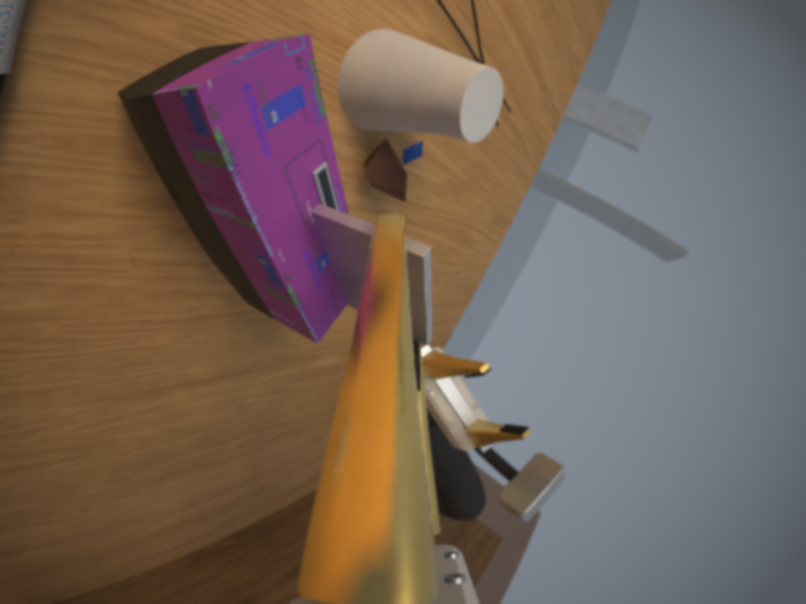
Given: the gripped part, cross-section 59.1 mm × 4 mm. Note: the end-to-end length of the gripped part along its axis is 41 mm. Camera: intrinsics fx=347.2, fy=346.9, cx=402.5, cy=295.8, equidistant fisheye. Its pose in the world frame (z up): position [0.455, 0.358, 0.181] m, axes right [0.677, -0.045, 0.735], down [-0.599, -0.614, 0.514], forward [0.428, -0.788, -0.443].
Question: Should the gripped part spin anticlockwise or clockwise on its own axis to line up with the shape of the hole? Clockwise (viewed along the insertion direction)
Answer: clockwise
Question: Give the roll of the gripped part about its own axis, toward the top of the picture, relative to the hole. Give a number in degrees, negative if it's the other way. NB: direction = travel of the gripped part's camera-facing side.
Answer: -4
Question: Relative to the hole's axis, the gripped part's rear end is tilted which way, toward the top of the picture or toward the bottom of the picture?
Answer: down
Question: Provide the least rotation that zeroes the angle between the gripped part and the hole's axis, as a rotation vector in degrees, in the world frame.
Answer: [-2, 2, 0]
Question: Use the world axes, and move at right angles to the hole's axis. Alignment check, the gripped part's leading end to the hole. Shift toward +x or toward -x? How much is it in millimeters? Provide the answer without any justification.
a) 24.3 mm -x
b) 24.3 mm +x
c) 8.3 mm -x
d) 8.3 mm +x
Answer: d
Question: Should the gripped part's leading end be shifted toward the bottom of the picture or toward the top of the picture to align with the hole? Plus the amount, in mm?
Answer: up, 10.8 mm
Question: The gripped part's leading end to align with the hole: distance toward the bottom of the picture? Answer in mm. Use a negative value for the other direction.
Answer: -10.8
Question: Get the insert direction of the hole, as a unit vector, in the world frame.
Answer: [-0.23, -0.01, -0.97]
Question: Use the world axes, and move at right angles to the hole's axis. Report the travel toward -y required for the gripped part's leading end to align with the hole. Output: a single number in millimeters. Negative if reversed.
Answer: -6.6
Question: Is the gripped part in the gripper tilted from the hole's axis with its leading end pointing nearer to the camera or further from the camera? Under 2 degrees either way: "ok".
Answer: ok
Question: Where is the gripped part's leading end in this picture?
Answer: (335, 262)
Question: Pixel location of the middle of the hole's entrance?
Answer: (338, 234)
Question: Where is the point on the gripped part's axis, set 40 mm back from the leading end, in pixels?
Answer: (426, 305)
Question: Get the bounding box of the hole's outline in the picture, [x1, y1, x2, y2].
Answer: [317, 167, 355, 285]
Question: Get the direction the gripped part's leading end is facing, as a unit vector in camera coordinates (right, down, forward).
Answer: [-0.85, -0.41, 0.33]
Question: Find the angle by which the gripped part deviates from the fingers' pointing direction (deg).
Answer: 59 degrees
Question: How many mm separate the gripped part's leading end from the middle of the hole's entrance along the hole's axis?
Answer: 3.0 mm
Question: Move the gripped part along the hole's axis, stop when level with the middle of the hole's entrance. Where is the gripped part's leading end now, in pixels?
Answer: (329, 260)
